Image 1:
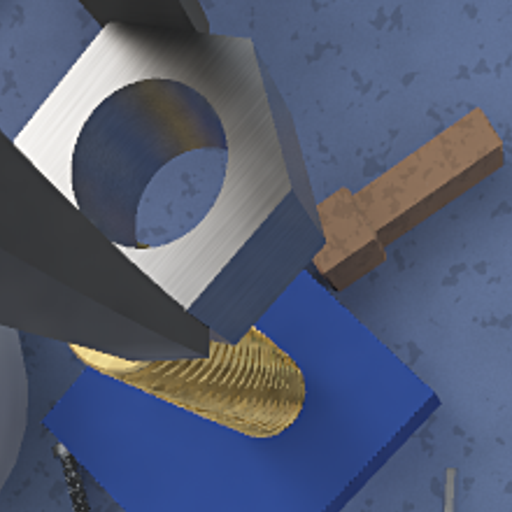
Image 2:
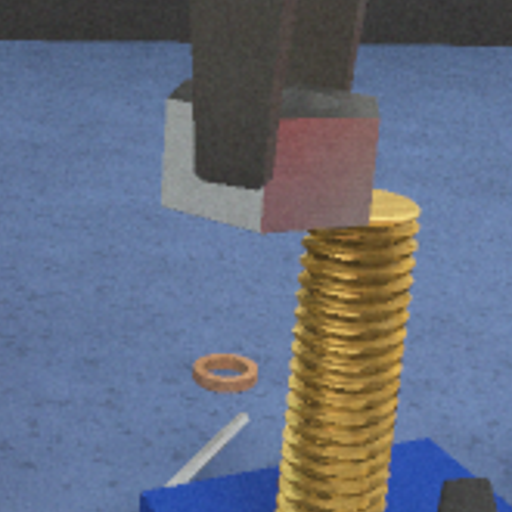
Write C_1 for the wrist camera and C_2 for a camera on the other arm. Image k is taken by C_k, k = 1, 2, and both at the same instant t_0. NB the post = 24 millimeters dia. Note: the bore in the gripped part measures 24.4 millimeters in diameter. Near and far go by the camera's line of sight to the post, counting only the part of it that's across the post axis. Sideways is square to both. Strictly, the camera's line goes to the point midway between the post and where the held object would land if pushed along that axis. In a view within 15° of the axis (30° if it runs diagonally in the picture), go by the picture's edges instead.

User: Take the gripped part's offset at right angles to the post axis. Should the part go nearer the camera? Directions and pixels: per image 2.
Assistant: No
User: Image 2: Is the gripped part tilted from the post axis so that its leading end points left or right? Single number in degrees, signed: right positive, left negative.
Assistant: 1
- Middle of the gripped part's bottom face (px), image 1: [202, 220]
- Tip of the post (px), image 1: [117, 306]
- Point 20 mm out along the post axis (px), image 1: [51, 266]
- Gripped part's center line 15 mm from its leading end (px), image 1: [163, 180]
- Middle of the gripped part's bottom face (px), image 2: [269, 200]
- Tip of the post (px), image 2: [363, 200]
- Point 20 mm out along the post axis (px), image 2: [374, 103]
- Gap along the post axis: 0.4 mm
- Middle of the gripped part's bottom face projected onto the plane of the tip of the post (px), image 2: [269, 202]
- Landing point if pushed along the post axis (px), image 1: [203, 221]
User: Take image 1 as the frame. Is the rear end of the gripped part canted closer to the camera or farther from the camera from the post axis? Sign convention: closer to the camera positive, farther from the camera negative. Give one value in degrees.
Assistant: 0
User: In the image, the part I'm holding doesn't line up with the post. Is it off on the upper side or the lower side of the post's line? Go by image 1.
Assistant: upper
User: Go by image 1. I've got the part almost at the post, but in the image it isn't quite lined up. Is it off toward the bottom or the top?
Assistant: top
